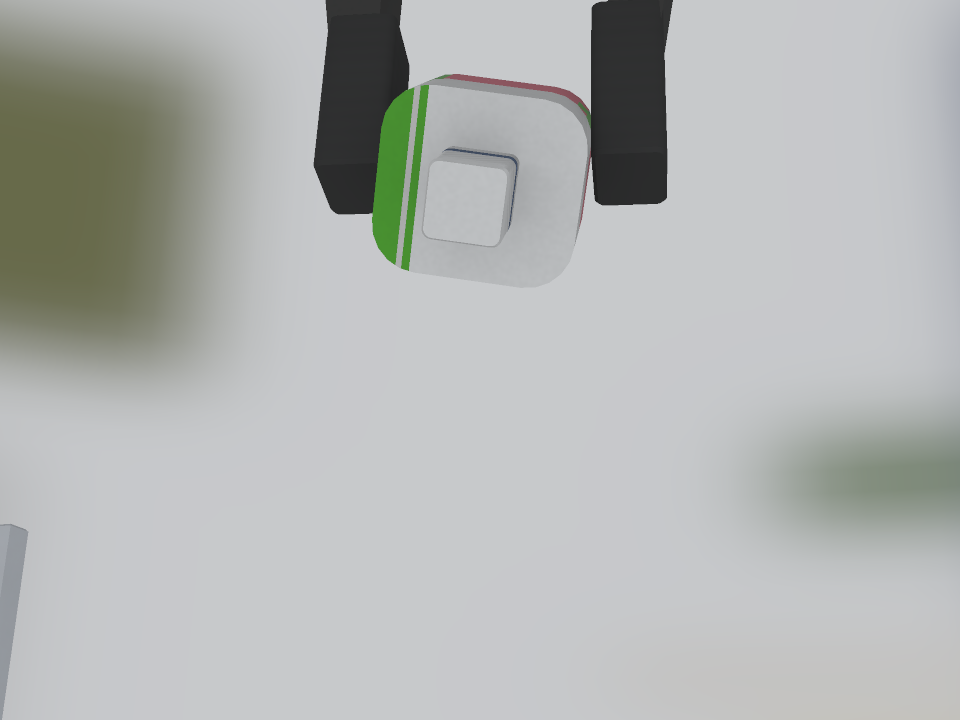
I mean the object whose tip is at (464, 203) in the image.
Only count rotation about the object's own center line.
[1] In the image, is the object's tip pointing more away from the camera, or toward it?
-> toward
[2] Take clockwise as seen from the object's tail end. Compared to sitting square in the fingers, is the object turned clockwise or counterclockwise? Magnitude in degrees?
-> 9.9 degrees counterclockwise
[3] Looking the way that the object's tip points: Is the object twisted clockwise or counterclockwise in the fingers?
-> counterclockwise
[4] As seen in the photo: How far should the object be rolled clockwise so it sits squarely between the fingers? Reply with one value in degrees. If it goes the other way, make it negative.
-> -9.9
